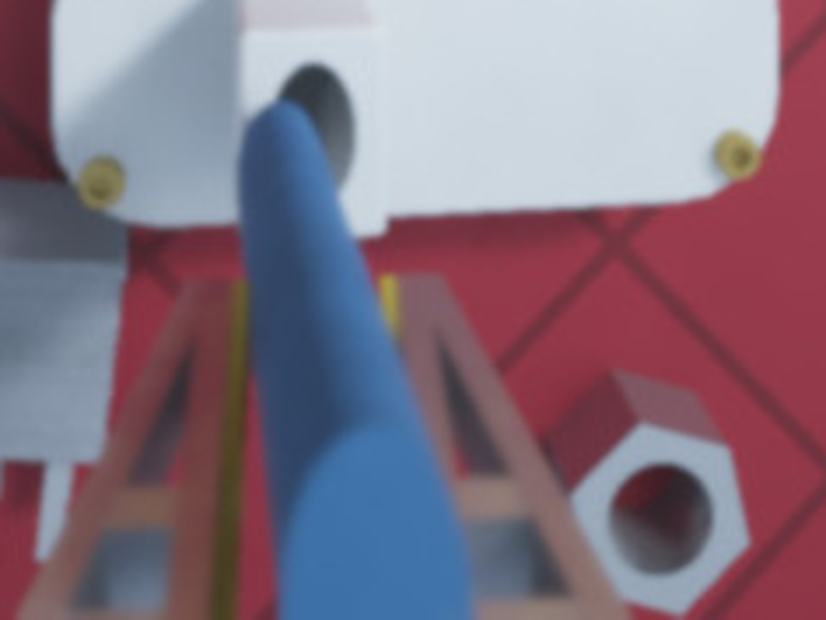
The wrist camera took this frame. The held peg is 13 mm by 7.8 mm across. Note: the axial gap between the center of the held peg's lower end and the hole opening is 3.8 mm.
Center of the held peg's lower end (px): (280, 180)
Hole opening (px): (312, 135)
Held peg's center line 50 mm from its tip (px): (360, 532)
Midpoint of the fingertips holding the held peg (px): (314, 305)
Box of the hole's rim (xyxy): [268, 61, 357, 210]
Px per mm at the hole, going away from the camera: 11.2
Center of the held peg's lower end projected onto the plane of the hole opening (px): (277, 160)

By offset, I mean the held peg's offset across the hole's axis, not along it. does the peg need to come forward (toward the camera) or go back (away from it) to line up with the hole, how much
forward, 1 mm

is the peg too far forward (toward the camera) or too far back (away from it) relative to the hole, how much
too far back, 1 mm

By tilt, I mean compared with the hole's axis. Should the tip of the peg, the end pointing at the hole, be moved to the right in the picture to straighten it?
Yes

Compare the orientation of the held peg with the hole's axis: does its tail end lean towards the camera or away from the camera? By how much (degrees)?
Towards, 9°
